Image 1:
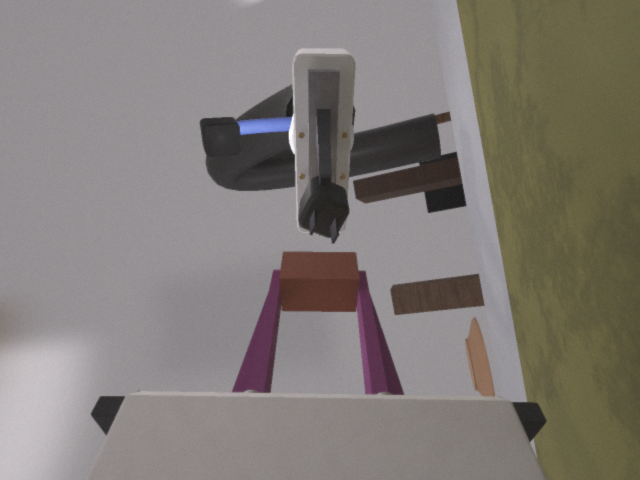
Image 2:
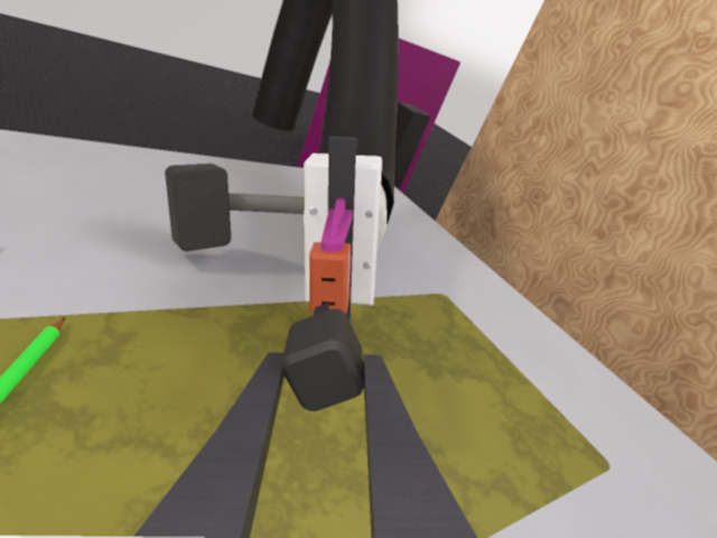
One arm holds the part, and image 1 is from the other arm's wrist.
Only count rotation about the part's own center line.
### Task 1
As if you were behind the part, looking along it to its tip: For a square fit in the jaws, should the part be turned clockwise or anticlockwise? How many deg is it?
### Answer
24.4 deg clockwise
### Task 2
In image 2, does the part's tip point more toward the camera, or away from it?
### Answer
Away
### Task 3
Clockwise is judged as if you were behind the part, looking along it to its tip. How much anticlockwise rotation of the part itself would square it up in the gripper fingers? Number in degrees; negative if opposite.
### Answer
-24.4
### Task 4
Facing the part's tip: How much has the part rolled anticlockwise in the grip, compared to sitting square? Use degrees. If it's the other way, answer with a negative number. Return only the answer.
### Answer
-24.4
